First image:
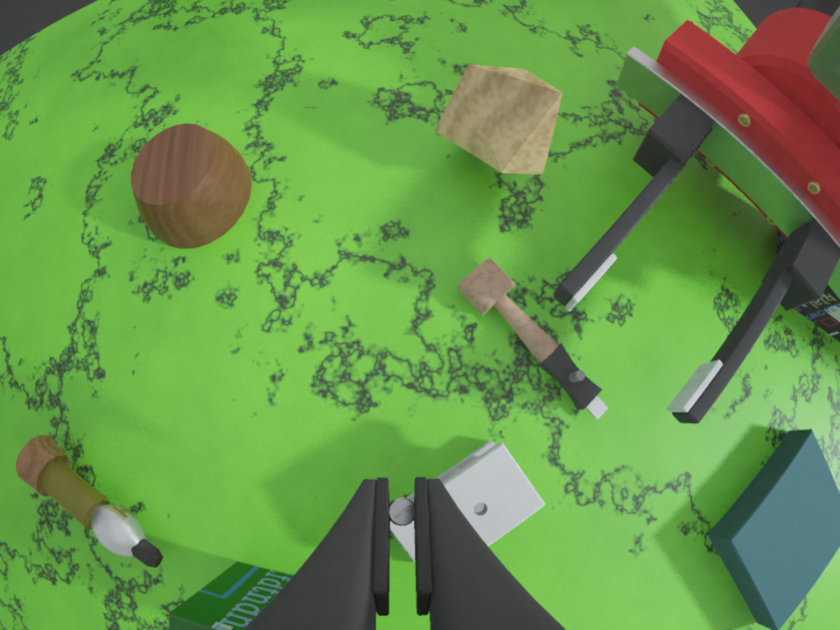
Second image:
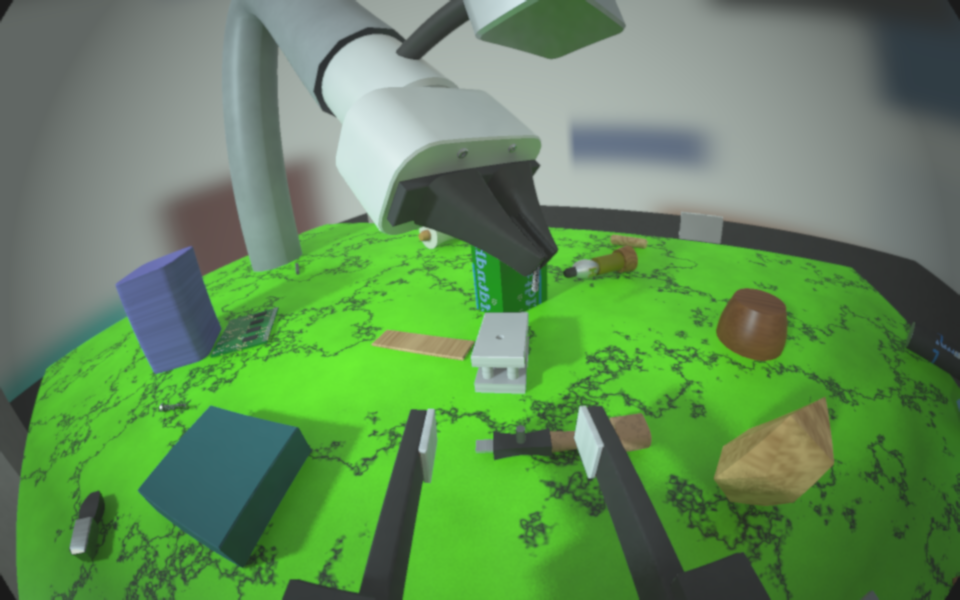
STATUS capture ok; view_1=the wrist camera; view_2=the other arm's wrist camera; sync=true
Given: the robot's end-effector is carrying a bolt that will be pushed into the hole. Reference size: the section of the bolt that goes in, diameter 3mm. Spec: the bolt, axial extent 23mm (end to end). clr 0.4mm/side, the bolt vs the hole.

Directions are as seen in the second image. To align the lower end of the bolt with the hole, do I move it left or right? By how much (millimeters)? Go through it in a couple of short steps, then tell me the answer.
Tip at (535, 289), hole at (499, 337)
Gap along the axis ≈ 14.6 mm
Pushed straight in, it lands at (535, 316)
Its miss has a component of 36.6 px right
Scale that way ≈ 2.09 px/mm
Offset = 36.6 / 2.09 = 17.5 mm
=> 17.5 mm left
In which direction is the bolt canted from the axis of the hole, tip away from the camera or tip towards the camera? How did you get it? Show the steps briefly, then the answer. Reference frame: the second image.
Tip at (535, 289)
10 mm back along its center line: (536, 272)
If it were straight, that would be at (534, 270)
The difference has a component of 1.9 px towards the camera
At about 0.8 px/mm, that's 1.9 / 0.8 = 2.4 mm
Its rear end leans asin(2.4 / 10) = 14° that way, so its tip points away from the camera
=> away
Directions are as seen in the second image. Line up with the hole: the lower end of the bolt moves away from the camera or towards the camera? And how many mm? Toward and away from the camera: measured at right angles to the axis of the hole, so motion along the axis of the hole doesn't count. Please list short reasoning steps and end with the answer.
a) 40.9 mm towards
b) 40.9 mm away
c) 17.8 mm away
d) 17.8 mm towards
The second image: tip at (535, 289), hole at (499, 337)
The first image: tip at (388, 512), hole at (480, 509)
Let g be the gap along the axis, d the offset away from the second image's camera, and s the offset to the right in the second image
s ≈ 17.5 mm
In the second image it looks 21.3 mm out along the axis: 0.85 g + 0.53 d - 0.03 s = 21.3
In the first image it looks -16.8 mm across the axis (right is positive): -1.0 d + 0.06 s = -16.8
Solving: g = 14.5 mm, d = 17.8 mm
=> d
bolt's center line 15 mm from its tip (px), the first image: (397, 512)
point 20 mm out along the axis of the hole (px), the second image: (496, 297)
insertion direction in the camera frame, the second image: [0.09, 0.90, 0.43]
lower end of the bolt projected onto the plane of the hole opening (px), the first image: (390, 502)
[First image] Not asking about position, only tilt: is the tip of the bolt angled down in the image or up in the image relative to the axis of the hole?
down
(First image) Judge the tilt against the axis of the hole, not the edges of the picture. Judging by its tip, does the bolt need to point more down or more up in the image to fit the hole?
up
